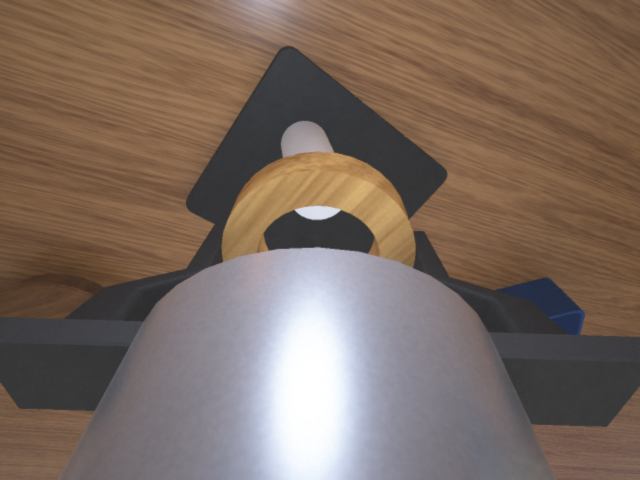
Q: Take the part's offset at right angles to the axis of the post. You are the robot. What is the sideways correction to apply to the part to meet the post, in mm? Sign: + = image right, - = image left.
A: +4.0 mm
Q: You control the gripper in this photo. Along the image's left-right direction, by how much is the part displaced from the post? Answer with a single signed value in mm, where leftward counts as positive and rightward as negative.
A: +4.0 mm
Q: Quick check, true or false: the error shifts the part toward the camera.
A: True
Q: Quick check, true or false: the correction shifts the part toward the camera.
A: False
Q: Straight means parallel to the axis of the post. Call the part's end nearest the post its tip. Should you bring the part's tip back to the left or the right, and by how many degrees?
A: The left, 9°
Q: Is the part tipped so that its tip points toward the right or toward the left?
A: Its tip points toward the right.
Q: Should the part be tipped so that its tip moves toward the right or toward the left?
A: Its tip should move toward the left.
